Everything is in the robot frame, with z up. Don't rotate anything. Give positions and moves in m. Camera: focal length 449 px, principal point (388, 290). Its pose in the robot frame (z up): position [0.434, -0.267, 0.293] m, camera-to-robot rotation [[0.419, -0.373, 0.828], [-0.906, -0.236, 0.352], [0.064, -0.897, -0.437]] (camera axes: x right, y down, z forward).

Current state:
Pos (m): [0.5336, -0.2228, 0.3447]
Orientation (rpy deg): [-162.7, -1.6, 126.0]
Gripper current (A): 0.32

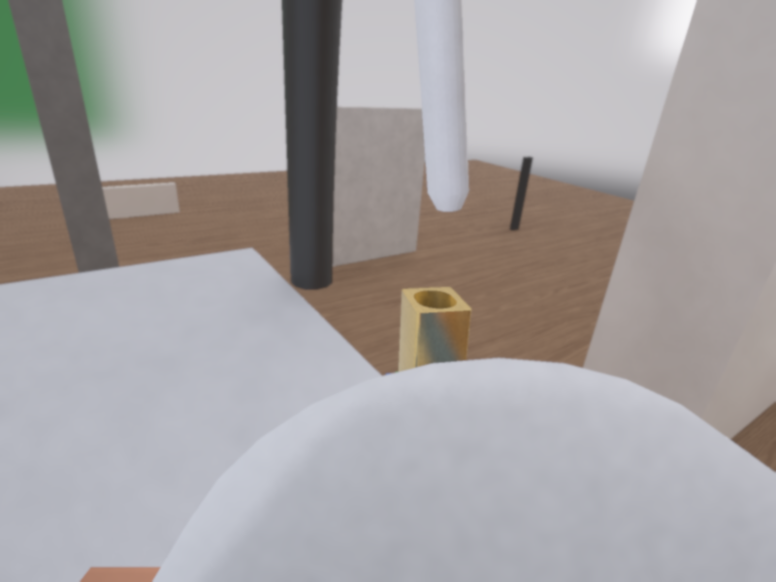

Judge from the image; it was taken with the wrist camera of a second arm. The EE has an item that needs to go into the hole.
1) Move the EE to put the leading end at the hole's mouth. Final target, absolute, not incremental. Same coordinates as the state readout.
[0.5306, -0.2230, 0.3221]

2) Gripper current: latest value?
0.32 A
